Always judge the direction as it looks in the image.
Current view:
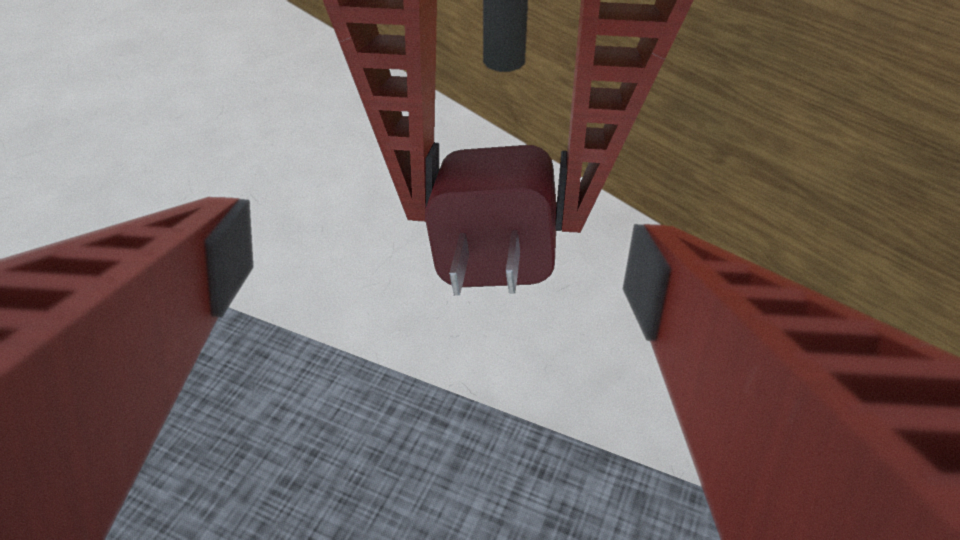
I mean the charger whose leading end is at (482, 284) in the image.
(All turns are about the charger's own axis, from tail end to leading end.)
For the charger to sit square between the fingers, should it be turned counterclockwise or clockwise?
clockwise
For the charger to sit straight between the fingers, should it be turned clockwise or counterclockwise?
clockwise
